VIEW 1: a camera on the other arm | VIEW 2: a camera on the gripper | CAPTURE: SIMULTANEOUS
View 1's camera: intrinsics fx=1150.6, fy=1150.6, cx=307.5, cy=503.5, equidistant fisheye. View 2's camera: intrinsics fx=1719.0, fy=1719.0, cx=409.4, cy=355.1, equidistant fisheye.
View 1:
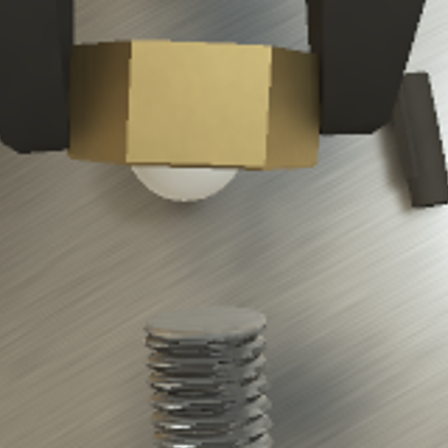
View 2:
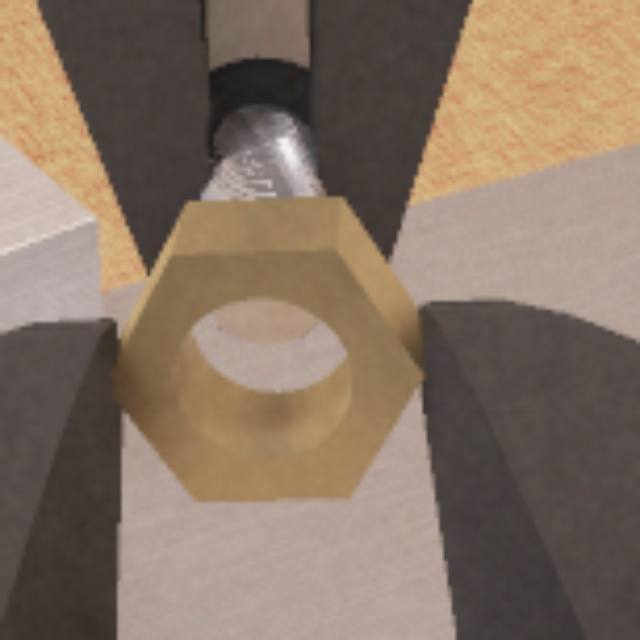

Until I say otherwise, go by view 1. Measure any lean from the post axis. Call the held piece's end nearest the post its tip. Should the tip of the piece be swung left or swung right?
It should be swung right.

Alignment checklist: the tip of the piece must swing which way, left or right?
right

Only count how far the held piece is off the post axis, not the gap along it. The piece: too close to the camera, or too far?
Too close
